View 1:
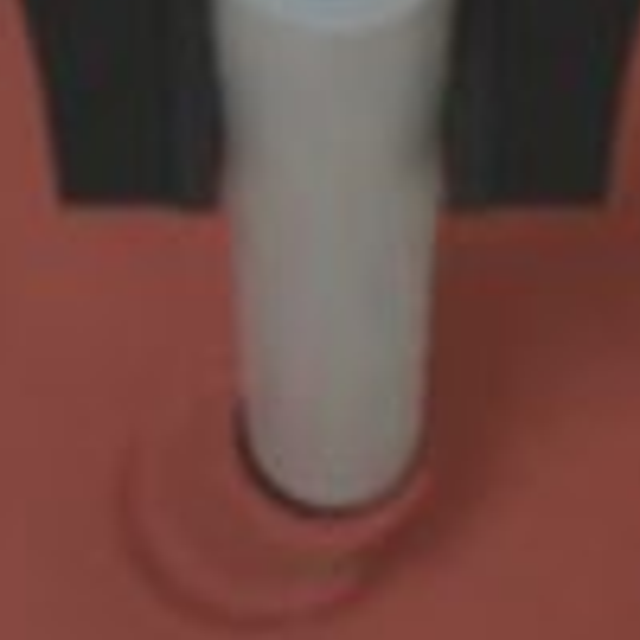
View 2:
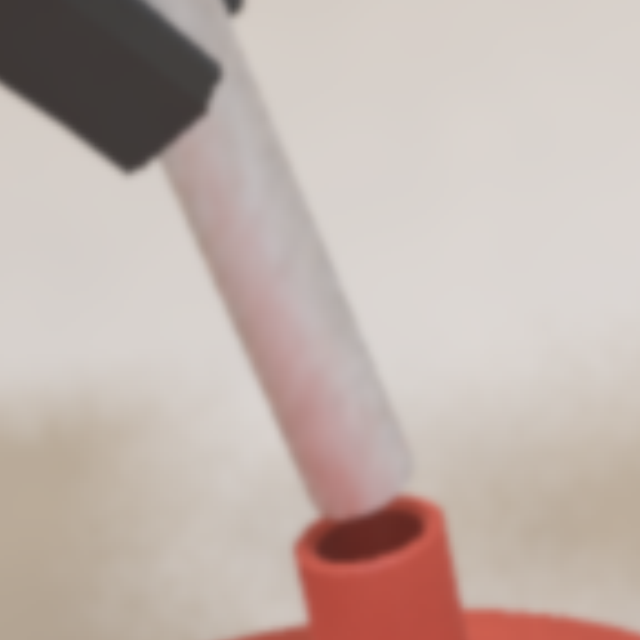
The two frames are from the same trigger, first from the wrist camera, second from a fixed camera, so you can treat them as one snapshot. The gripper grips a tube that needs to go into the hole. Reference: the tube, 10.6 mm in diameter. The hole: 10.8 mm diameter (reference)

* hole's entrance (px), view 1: (324, 430)
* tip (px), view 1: (332, 423)
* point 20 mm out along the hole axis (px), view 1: (392, 371)
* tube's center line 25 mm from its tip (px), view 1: (332, 287)
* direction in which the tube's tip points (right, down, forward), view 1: [0.00, 0.39, 0.92]
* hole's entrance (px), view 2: (368, 530)
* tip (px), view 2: (362, 480)
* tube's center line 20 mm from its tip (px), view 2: (292, 316)
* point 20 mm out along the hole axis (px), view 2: (330, 343)
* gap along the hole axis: 5.7 mm
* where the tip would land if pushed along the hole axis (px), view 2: (373, 532)
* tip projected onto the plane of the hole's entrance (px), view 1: (315, 438)
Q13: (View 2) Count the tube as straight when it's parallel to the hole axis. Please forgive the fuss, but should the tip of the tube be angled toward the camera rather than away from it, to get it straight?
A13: Yes
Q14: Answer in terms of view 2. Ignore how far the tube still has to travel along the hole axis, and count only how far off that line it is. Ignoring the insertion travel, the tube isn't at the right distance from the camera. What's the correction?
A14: Move it farther from the camera.
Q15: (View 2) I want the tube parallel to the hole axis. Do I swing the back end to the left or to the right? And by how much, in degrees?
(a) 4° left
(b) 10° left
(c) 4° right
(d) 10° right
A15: d
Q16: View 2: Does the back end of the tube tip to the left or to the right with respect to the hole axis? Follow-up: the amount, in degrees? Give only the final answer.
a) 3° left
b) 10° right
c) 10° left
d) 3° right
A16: c
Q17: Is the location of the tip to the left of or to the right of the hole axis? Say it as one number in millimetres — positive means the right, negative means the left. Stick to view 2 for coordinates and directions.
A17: 0.4
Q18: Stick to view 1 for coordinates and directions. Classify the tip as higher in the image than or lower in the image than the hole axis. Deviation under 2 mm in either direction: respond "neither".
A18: neither
